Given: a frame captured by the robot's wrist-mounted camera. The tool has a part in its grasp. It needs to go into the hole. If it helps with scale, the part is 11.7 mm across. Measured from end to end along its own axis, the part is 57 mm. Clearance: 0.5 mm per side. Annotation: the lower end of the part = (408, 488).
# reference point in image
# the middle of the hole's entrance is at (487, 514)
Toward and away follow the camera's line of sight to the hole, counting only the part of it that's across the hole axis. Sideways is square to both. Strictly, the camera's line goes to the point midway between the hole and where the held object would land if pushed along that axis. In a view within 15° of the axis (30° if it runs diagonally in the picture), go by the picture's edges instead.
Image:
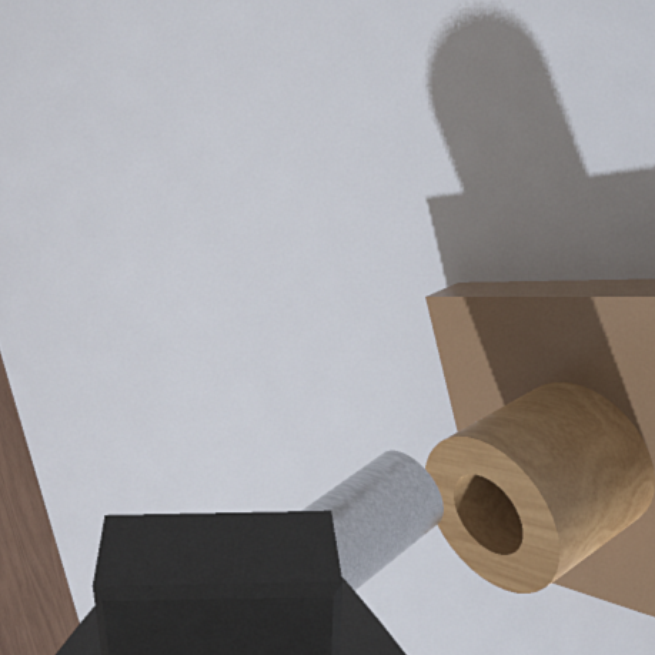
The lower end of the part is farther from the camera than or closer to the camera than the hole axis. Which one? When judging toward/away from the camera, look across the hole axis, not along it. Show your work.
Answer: Tip at (408, 488), hole at (487, 514)
Gap along the axis ≈ 14.1 mm
Pushed straight in, it lands at (477, 449)
Its miss has a component of 28.9 px closer to the camera
Scale that way ≈ 4.39 px/mm
Offset = 28.9 / 4.39 = 6.6 mm
So: Closer

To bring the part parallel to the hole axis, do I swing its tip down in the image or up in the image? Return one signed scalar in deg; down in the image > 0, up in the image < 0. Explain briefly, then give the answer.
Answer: Tip at (408, 488)
10 mm back along its center line: (358, 526)
If it were straight, that would be at (355, 520)
The difference has a component of 7.4 px down in the image
At about 8.06 px/mm, that's 7.4 / 8.06 = 0.9 mm
Its tail end leans asin(0.9 / 10) = 5° that way, so its tip points up in the image
So: 5

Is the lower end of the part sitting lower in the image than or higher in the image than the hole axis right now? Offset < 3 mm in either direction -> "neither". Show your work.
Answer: Tip at (408, 488), hole at (487, 514)
Gap along the axis ≈ 14.1 mm
Pushed straight in, it lands at (477, 449)
Its miss has a component of 60.8 px up in the image
Scale that way ≈ 7.31 px/mm
Offset = 60.8 / 7.31 = 8.3 mm
So: Higher
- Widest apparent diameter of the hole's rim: 92 px
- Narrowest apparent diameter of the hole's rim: 53 px
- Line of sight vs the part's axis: 55°
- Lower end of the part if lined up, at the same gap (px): (420, 557)
